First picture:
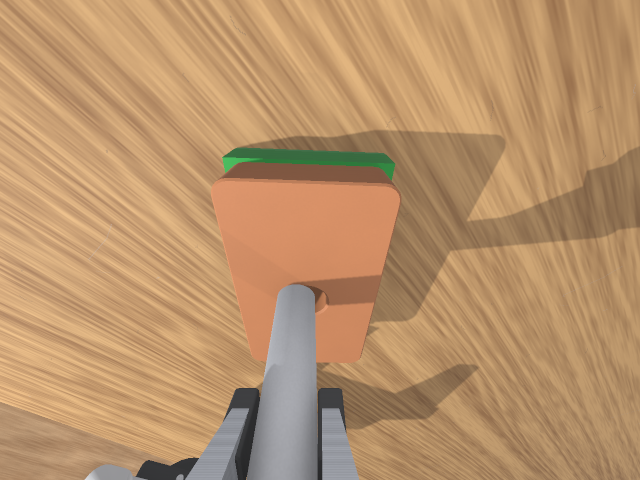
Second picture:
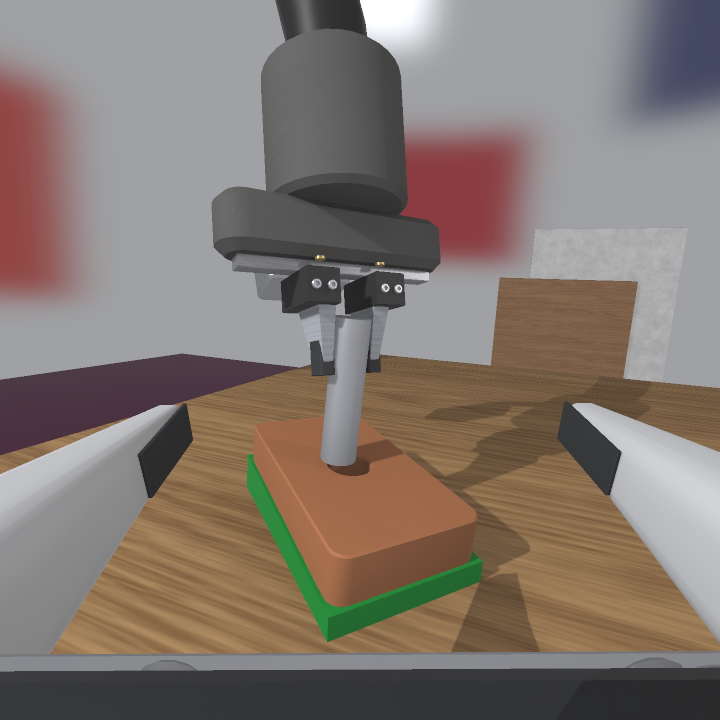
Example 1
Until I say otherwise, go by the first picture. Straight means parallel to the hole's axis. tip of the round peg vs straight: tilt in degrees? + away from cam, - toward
+2°
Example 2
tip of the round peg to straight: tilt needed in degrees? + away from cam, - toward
-2°
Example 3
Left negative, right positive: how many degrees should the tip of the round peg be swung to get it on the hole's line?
2°
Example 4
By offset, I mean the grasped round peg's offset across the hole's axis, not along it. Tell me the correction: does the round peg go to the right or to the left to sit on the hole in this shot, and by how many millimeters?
To the right, 5 millimeters
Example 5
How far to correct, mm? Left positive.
-5 mm
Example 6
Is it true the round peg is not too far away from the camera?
Yes
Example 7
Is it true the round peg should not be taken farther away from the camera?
No
